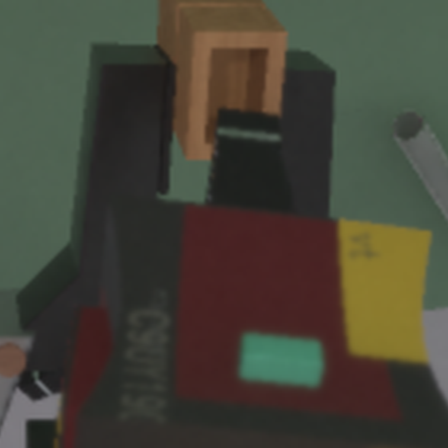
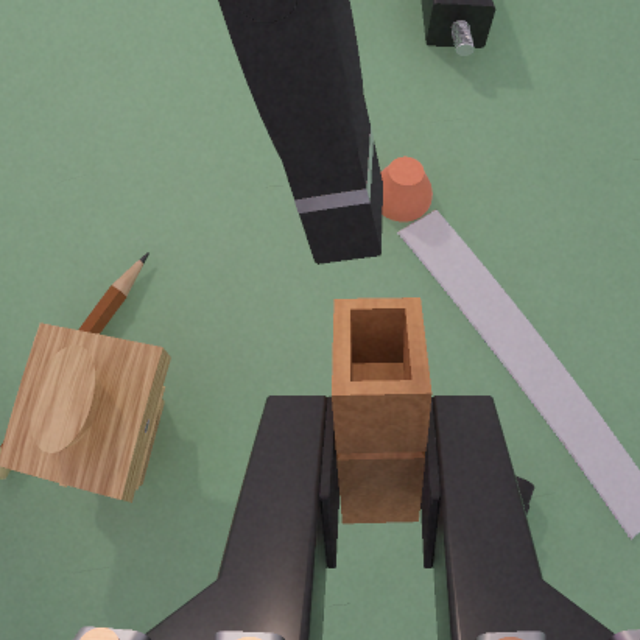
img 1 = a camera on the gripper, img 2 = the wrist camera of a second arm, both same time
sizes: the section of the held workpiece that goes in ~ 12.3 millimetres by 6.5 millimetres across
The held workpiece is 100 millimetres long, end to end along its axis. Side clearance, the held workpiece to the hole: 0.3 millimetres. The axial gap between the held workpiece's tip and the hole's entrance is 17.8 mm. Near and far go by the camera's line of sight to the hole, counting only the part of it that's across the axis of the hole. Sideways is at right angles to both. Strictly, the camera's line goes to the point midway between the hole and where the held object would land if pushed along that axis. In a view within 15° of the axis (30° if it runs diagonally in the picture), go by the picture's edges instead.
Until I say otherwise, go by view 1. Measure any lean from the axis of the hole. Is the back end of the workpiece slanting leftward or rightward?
It slants leftward.
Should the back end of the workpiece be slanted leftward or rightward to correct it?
It should be slanted rightward.
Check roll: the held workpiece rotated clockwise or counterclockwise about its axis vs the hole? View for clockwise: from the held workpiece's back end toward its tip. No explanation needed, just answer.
Clockwise
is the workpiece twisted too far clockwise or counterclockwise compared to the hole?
clockwise
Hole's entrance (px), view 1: (236, 96)
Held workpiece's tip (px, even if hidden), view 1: (240, 157)
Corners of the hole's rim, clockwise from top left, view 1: (210, 47), (268, 48), (259, 144), (204, 144)
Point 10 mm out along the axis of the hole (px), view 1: (252, 125)
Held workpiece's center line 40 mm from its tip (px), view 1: (246, 353)
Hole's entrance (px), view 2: (379, 342)
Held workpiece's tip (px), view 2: (352, 224)
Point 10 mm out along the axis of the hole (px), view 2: (379, 277)
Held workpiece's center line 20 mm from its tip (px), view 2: (304, 47)
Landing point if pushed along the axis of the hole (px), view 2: (355, 348)
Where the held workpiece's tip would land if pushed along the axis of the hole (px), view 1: (212, 103)
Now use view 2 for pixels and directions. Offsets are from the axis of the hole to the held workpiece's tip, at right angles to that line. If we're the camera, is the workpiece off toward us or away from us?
toward us
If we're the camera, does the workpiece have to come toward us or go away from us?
away from us
